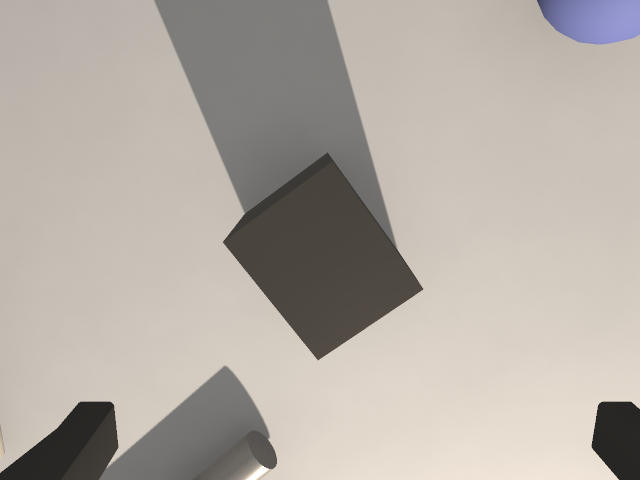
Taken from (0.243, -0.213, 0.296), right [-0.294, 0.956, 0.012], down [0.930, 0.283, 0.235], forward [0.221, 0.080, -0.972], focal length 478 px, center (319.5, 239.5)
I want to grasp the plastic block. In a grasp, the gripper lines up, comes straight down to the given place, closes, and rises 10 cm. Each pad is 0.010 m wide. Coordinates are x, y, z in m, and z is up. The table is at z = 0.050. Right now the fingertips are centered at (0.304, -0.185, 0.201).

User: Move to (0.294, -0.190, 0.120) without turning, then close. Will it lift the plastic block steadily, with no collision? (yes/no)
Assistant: no
